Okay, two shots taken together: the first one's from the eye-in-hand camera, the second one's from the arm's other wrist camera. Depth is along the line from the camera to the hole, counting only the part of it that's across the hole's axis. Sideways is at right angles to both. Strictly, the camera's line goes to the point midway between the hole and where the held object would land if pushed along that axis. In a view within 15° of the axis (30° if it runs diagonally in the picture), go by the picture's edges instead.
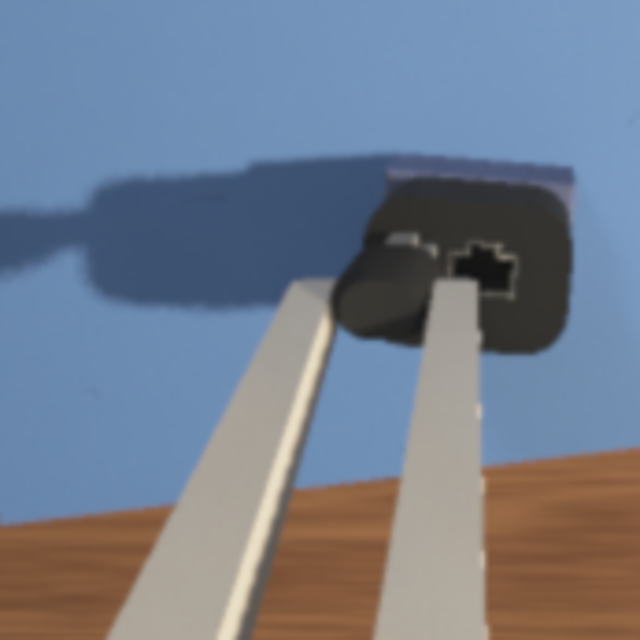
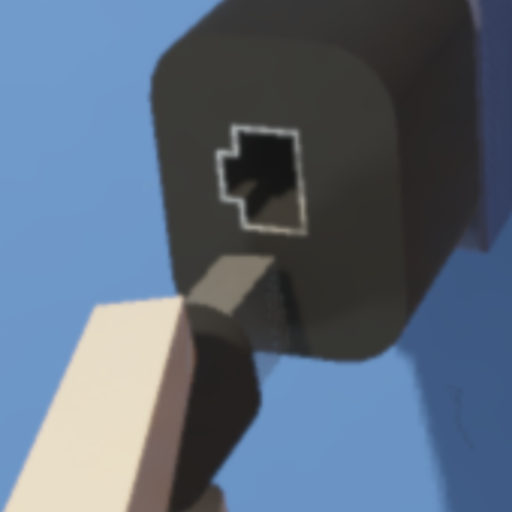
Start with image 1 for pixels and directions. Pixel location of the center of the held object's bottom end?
[405, 261]

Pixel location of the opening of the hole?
[481, 274]

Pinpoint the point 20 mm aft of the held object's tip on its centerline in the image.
[392, 285]

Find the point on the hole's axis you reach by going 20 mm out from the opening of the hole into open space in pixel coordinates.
[475, 300]

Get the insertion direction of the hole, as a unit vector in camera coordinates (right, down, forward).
[0.00, -0.15, 0.99]

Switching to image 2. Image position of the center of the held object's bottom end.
[257, 299]

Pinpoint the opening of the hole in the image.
[269, 180]

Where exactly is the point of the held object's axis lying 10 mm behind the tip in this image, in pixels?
[223, 342]

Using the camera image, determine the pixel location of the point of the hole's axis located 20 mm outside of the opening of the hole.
[198, 263]

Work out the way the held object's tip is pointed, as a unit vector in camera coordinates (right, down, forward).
[0.30, -0.46, 0.83]

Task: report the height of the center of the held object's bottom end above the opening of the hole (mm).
2.3

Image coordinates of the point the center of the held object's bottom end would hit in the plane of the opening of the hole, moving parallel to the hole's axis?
[264, 290]

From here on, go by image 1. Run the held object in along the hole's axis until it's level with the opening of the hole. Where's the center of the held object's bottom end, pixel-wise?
[407, 258]

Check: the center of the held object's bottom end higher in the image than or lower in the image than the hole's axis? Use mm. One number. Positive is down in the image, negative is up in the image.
-3.1

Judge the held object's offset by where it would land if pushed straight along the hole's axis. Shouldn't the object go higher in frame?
No

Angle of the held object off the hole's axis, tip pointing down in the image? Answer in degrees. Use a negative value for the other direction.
0

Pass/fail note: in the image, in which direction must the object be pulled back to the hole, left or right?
Right

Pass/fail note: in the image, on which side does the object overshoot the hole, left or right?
Left
